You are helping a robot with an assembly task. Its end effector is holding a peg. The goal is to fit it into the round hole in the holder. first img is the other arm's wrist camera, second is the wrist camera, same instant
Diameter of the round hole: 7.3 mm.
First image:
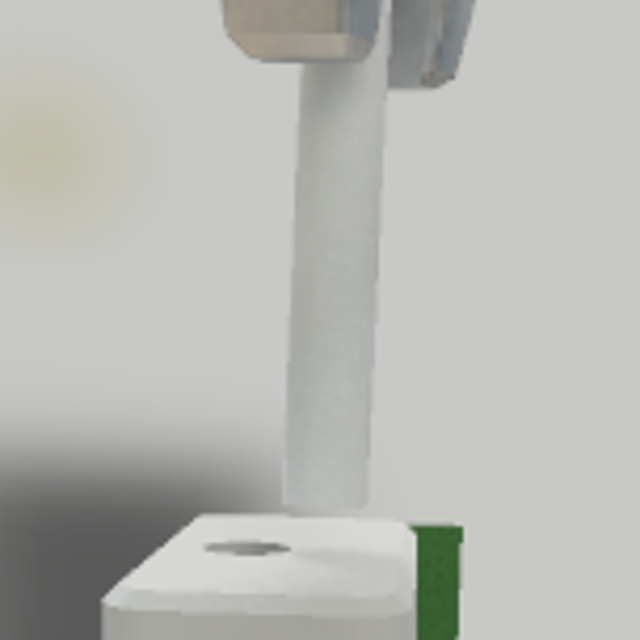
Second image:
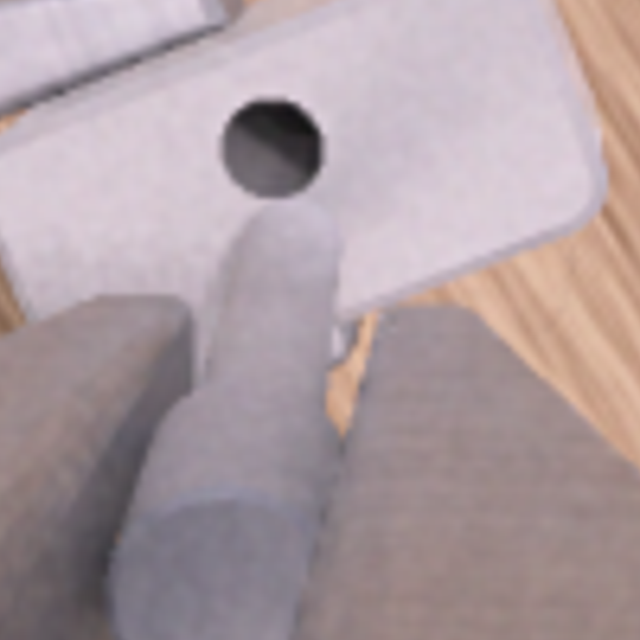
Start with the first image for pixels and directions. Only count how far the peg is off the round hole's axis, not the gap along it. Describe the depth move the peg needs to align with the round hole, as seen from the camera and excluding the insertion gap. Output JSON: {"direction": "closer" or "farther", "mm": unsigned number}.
{"direction": "farther", "mm": 1}
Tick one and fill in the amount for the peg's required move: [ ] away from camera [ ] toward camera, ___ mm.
Away from camera, 1 mm
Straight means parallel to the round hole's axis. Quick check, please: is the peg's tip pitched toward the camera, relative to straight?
Yes
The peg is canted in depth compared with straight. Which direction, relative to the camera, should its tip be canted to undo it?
Away from the camera
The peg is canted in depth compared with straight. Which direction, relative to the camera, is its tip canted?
Toward the camera
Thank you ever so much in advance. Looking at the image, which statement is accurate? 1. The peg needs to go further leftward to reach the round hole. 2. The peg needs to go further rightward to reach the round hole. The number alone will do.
1
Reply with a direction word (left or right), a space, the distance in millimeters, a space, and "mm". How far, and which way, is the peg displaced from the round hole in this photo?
right 6 mm
